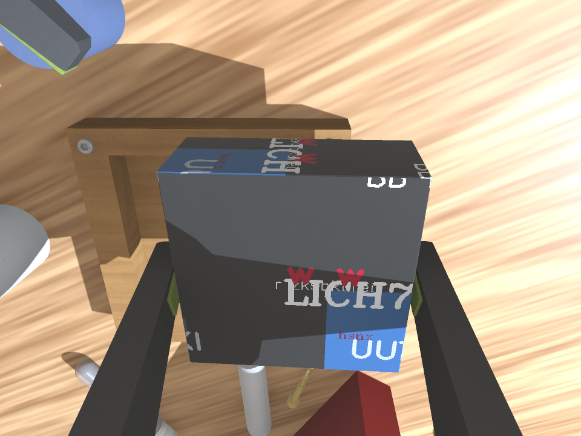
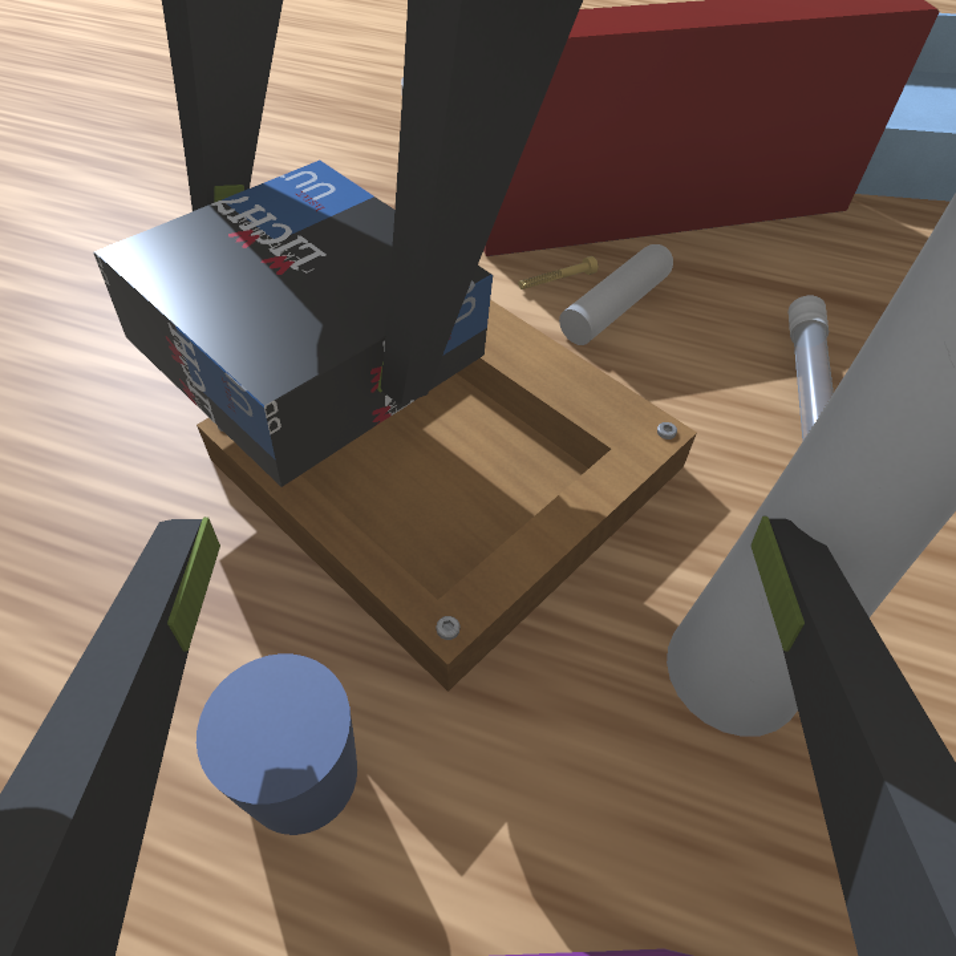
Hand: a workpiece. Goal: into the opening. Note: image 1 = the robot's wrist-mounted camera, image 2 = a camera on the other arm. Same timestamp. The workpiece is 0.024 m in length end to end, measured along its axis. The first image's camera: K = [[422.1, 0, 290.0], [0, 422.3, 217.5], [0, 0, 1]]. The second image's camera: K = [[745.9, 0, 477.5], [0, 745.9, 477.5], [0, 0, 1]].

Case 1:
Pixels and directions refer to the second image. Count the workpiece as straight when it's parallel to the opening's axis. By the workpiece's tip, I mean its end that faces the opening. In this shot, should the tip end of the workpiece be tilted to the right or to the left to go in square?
It should be tilted to the right.

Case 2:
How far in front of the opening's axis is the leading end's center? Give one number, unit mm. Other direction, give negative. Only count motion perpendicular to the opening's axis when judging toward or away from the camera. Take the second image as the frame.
-18

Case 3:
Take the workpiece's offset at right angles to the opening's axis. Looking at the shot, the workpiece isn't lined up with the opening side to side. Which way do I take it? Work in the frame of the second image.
Right

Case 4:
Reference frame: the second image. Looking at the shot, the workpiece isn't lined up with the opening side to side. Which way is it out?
Left
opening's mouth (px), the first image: (208, 236)
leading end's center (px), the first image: (297, 234)
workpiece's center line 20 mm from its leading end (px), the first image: (293, 275)
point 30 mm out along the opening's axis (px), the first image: (186, 287)
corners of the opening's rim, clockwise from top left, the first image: (108, 155), (292, 156), (292, 305), (139, 302)
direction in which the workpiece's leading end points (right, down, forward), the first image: [0.07, -0.49, 0.87]
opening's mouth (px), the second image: (441, 447)
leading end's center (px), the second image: (308, 347)
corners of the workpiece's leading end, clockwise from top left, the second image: (126, 338), (327, 242), (484, 356), (281, 488)
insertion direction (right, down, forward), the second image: [-0.03, 0.61, 0.79]
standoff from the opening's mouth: 20 mm
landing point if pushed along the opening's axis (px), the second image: (319, 405)
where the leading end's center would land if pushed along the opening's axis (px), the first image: (298, 205)
